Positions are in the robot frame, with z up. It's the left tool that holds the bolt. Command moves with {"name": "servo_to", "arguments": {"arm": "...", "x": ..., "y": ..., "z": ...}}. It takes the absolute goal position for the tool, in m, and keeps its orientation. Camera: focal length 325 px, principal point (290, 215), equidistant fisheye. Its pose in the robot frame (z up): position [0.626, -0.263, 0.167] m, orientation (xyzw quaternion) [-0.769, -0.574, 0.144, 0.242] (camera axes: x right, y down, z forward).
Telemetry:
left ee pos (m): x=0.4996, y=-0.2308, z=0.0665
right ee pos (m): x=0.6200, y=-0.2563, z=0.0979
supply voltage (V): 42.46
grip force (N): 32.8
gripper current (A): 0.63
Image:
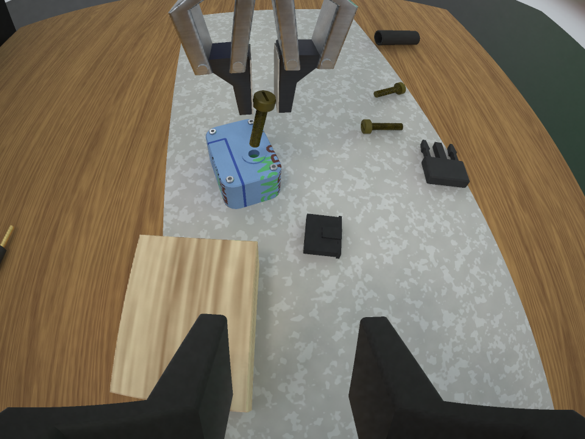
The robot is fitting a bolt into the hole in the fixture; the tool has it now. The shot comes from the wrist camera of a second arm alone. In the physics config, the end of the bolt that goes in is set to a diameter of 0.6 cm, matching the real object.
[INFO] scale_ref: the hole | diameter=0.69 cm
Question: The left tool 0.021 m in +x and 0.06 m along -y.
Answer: {"name": "servo_to", "arguments": {"arm": "left", "x": 0.5206, "y": -0.2908, "z": 0.0665}}
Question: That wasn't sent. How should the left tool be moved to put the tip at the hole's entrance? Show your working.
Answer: Now at x=0.4996, y=-0.2308, z=0.0665
Move by x=-0.0057, y=0.0007, z=-0.0138
x: 0.4996 - 0.0057 = 0.4939
y: -0.2308 + 0.0007 = -0.2301
z: 0.0665 - 0.0138 = 0.0527
=> {"name": "servo_to", "arguments": {"arm": "left", "x": 0.4939, "y": -0.2301, "z": 0.0527}}
